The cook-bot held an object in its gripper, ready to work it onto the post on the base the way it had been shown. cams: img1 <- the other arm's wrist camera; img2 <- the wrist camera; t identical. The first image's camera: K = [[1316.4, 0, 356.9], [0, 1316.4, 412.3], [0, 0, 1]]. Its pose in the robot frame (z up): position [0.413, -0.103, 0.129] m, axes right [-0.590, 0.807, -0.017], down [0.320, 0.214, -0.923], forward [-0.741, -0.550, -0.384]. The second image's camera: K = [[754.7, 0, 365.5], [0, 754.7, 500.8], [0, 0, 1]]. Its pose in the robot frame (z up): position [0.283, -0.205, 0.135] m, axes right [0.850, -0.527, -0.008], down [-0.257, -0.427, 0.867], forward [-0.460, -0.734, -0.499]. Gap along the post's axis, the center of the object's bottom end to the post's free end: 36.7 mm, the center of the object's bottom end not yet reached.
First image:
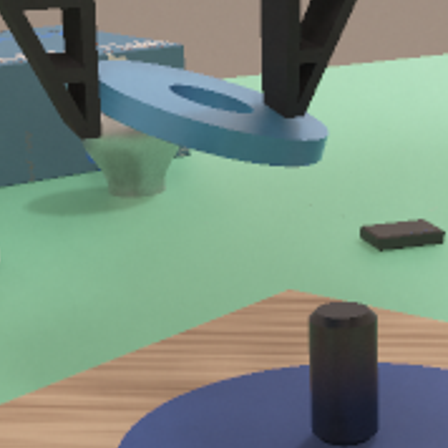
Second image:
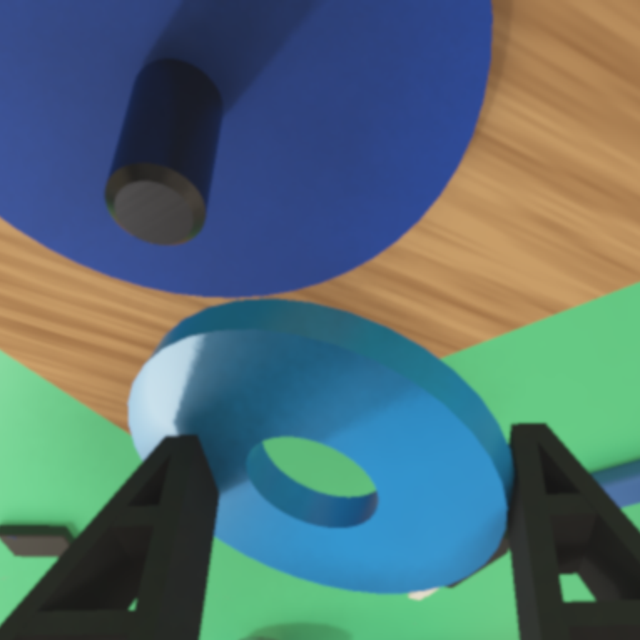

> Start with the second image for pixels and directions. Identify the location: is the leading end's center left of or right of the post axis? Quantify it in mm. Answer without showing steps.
24.0 mm right
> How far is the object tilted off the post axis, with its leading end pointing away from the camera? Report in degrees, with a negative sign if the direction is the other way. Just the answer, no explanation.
+3
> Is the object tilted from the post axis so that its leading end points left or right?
Right
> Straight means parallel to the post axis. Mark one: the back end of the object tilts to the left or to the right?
left
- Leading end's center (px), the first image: [205, 125]
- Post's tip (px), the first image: [342, 309]
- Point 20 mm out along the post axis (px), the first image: [340, 206]
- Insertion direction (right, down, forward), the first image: [0.02, 0.92, 0.38]
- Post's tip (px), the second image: [154, 214]
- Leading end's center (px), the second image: [325, 453]
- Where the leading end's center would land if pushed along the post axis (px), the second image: [334, 229]
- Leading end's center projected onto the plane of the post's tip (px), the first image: [217, 323]
